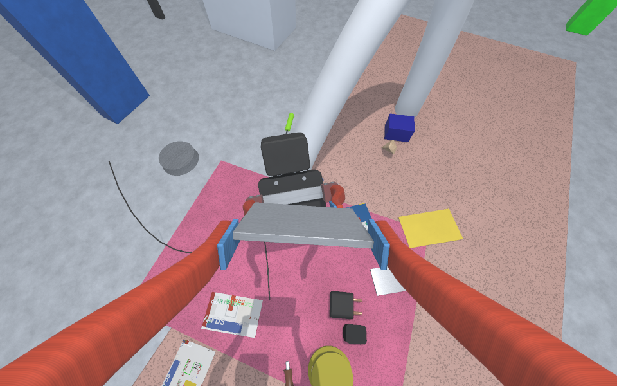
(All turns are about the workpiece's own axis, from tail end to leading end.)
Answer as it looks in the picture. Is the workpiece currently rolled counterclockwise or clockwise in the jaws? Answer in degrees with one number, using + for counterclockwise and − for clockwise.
-4.0
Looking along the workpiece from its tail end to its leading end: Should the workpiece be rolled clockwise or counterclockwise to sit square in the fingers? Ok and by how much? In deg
Counterclockwise, 4.0°
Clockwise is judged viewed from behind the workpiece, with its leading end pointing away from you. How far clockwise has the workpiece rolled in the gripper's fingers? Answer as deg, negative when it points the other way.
+4.0
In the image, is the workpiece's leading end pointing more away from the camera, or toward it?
Away
